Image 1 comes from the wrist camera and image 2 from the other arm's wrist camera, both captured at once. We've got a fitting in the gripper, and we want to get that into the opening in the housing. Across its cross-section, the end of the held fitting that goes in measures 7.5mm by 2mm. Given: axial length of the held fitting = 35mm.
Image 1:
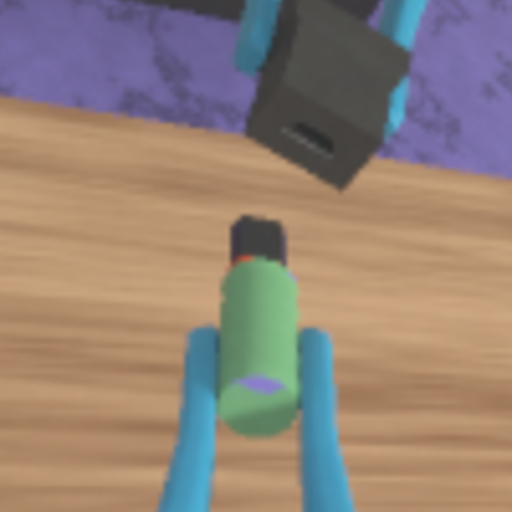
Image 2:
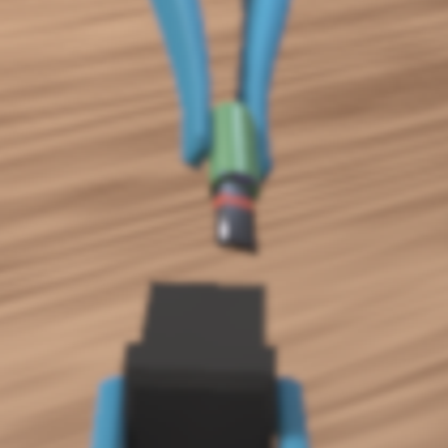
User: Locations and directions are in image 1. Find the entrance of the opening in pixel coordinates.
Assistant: (312, 138)
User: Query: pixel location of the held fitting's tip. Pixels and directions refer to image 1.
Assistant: (260, 224)
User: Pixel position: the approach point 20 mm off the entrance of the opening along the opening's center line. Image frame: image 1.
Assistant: (290, 233)
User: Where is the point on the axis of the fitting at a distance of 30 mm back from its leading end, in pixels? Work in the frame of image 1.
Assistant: (258, 377)
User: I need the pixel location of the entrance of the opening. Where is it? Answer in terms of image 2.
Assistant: (208, 316)
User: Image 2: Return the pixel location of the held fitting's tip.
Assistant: (238, 247)
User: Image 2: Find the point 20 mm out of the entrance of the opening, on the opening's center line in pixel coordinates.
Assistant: (214, 244)
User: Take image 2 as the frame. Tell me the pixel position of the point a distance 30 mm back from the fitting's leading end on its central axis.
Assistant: (231, 134)
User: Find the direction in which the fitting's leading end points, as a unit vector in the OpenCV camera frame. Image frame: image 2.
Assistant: [0.02, 0.51, -0.86]
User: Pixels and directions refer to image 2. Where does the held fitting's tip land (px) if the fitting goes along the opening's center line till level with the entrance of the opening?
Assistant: (235, 320)
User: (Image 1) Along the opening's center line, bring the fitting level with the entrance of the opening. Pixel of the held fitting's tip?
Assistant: (286, 127)
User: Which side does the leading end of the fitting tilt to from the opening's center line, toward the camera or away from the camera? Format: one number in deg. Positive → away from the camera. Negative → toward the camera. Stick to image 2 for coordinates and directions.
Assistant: 12
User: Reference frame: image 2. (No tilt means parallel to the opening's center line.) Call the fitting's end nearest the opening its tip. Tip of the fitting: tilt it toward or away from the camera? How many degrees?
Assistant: Toward, 12°
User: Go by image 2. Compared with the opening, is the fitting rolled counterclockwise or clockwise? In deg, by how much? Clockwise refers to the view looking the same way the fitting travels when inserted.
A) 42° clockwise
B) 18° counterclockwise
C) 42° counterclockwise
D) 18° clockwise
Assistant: B
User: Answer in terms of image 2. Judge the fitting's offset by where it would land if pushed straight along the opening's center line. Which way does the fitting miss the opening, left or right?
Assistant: right
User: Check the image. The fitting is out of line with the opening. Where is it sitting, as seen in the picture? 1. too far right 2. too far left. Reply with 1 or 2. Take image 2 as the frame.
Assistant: 1
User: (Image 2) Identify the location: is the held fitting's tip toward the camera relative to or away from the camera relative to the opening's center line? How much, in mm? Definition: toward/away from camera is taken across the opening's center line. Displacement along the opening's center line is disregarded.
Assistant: 0 mm
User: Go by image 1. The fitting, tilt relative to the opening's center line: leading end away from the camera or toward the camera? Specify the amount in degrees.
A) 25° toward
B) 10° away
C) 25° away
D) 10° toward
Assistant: B
